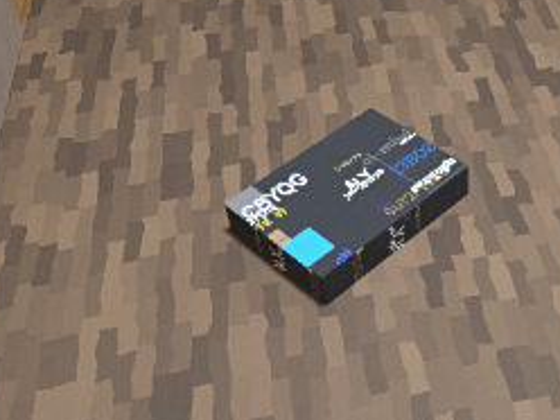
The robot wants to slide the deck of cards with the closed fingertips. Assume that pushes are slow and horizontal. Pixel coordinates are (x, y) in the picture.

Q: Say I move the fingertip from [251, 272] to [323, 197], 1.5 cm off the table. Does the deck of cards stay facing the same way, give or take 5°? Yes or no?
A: No
